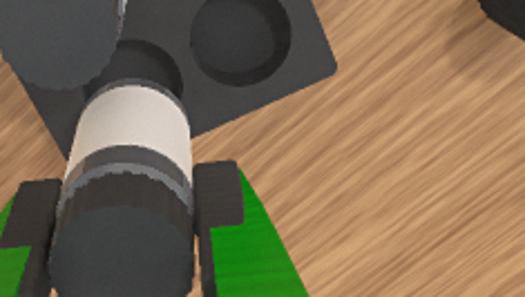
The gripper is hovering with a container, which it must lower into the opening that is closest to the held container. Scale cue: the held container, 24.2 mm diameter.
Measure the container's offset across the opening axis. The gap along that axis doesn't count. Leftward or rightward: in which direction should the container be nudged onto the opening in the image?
Leftward
